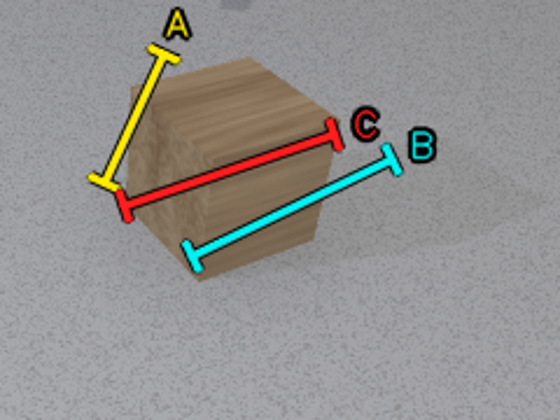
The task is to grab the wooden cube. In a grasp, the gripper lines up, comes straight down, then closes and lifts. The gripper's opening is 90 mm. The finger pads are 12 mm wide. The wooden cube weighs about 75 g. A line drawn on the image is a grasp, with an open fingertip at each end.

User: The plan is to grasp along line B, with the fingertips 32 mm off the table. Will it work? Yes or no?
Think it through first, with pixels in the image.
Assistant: Open fingertips: (192, 256) and (392, 159)
Way in: clear.
Between the pads: nothing. They close 3 mm to the side of it.
Answer: No
